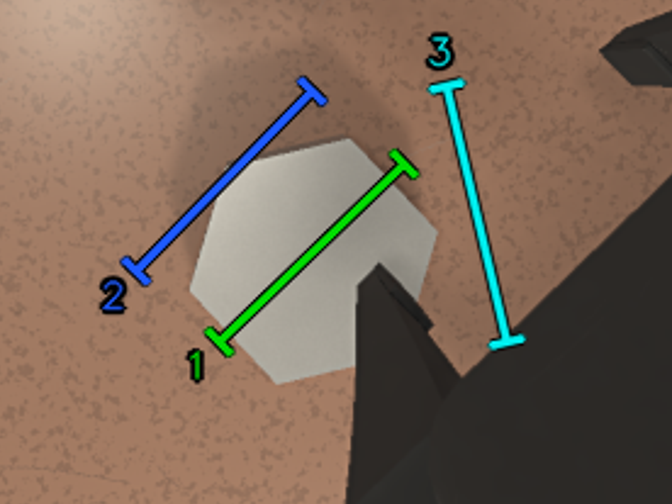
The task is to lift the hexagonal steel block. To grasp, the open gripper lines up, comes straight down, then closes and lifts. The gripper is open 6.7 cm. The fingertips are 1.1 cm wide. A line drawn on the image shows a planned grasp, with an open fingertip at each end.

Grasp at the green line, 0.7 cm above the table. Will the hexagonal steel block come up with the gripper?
Yes
